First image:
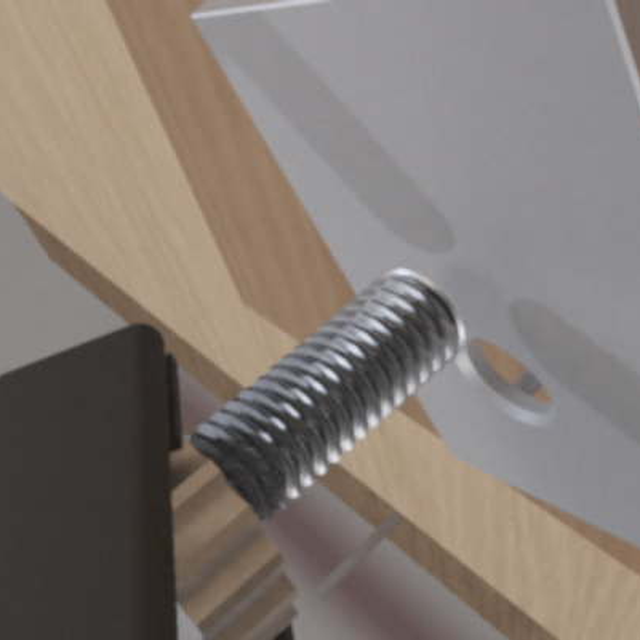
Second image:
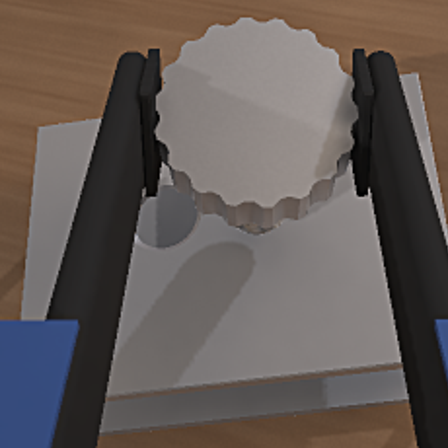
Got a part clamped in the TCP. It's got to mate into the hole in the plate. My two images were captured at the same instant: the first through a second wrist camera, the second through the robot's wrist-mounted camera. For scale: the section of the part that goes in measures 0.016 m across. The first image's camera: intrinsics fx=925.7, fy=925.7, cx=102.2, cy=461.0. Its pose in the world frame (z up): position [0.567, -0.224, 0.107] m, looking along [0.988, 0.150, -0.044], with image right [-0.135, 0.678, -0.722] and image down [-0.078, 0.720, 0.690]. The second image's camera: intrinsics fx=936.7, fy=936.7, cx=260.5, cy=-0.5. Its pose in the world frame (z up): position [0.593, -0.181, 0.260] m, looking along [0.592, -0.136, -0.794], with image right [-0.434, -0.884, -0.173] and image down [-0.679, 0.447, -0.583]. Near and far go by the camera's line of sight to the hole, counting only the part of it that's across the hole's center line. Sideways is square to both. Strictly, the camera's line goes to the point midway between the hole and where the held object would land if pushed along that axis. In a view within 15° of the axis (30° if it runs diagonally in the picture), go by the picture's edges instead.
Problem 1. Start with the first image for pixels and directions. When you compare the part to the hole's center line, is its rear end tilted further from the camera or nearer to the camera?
nearer
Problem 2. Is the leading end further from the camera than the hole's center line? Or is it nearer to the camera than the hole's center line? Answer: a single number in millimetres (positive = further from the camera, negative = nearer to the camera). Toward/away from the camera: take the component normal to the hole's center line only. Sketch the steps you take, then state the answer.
The first image: leading end at (423, 311), hole at (502, 381)
The second image: leading end at (256, 203), hole at (163, 213)
Let g be the gap along the axis, d the offset away from the first image's camera, and s the offset downward in the first image
s ≈ -15.8 mm
In the first image it looks -0.1 mm out along the axis: 0.92 g + 0.38 d + 0.02 s = -0.1
In the second image it looks -10.4 mm out along the axis: 0.47 g + 0.86 d - 0.19 s = -10.4
Solving: g = 8.6 mm, d = -20.3 mm
Answer: -20.3
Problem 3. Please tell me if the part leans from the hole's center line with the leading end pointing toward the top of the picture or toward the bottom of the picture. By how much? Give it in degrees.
down, 2°
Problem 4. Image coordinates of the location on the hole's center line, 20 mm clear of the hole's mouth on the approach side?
(415, 467)
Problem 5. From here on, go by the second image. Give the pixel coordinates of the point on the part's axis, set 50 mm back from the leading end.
(256, 124)
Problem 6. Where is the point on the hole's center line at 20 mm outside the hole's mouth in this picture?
(141, 179)
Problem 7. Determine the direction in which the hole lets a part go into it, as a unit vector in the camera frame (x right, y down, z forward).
[0.17, 0.58, 0.79]
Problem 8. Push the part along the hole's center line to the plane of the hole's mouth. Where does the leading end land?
(262, 217)
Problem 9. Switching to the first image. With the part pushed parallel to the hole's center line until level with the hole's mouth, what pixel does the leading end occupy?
(464, 271)
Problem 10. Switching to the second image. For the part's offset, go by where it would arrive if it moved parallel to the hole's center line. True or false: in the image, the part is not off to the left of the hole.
True
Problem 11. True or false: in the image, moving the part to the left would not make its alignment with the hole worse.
True
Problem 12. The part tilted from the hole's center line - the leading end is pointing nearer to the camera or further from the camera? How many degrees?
further, 11°
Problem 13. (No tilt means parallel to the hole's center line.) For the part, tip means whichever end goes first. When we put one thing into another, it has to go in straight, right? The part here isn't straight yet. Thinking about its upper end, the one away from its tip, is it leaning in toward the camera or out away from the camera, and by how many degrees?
In toward the camera, 11 degrees.
